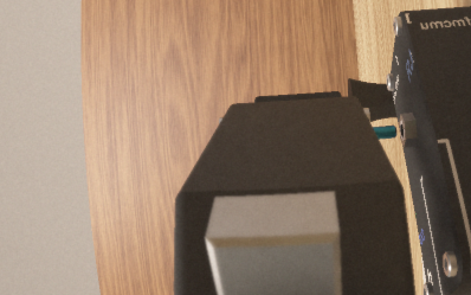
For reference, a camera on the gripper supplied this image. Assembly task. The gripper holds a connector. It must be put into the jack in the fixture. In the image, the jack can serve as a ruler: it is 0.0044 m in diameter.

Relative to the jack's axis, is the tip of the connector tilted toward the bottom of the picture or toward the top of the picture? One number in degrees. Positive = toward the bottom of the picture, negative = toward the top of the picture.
0
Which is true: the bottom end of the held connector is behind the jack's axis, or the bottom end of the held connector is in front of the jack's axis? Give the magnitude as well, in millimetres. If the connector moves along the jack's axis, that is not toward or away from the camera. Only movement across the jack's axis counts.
0 mm
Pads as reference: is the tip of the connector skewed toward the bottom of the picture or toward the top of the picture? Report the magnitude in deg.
0°
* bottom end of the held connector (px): [396, 131]
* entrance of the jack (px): [402, 130]
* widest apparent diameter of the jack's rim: 14 px
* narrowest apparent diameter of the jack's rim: 3 px
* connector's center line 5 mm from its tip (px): [380, 132]
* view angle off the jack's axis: 80°
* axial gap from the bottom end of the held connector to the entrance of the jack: 2 mm
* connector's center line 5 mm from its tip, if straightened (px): [380, 132]
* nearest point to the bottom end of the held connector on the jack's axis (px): [396, 131]
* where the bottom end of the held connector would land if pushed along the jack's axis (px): [402, 130]
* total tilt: 0°
